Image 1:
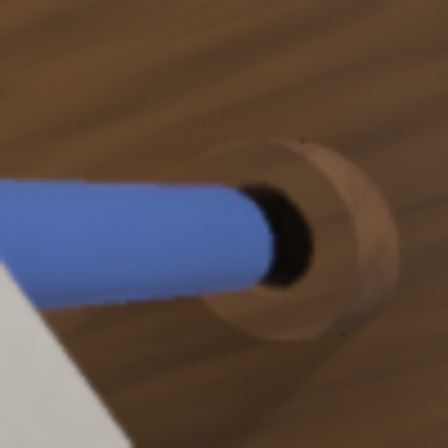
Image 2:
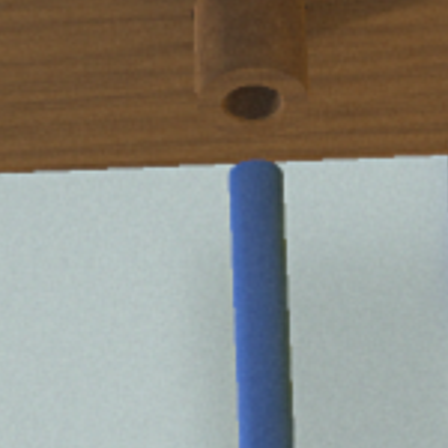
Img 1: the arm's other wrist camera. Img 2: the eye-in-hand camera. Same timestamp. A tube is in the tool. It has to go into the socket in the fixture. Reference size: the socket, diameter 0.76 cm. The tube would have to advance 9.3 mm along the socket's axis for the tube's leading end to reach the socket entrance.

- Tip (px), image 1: (224, 237)
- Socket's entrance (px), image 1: (262, 236)
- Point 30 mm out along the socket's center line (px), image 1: (122, 240)
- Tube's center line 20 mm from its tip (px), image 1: (126, 241)
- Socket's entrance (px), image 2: (253, 104)
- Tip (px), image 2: (255, 174)
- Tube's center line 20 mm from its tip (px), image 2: (262, 325)
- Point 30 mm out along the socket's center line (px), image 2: (262, 330)
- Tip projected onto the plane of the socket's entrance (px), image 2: (253, 104)
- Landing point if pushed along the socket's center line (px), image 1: (262, 236)
